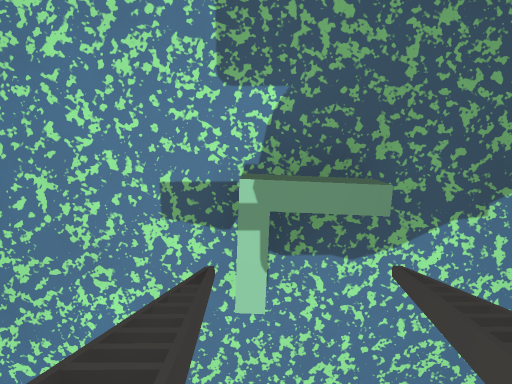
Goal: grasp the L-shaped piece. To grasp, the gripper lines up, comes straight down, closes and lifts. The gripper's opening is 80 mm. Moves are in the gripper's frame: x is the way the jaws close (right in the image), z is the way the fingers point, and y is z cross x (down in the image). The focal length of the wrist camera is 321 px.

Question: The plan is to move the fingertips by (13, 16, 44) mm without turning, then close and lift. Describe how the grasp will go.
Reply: A finger hits the L-shaped piece on the way in.
